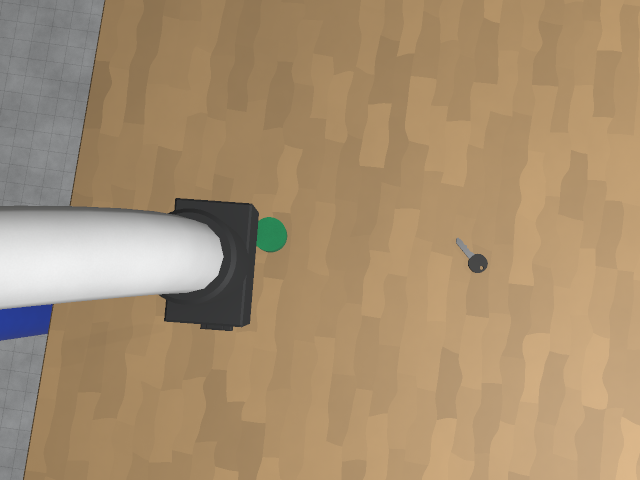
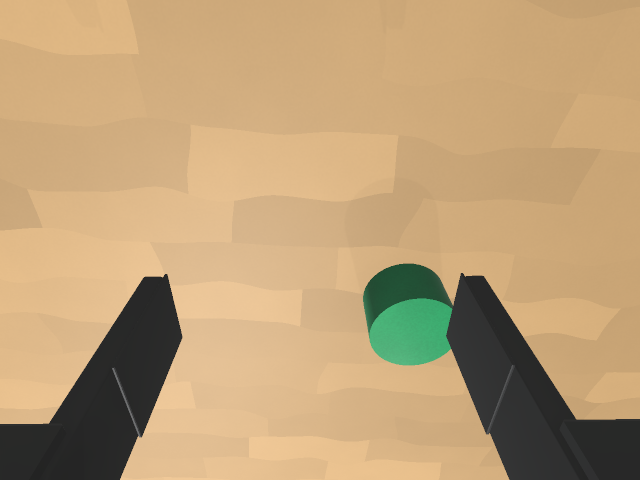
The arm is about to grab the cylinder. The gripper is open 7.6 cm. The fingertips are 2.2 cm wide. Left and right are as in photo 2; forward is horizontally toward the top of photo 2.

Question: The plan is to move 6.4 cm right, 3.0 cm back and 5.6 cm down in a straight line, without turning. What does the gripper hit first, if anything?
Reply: The table
